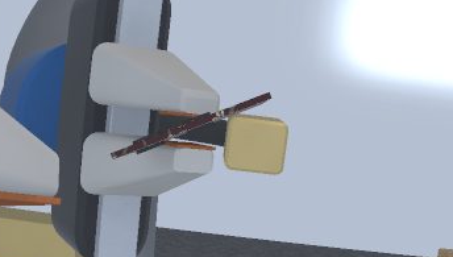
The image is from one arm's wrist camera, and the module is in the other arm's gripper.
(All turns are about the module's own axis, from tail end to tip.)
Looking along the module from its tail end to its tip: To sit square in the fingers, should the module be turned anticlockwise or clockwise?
anticlockwise
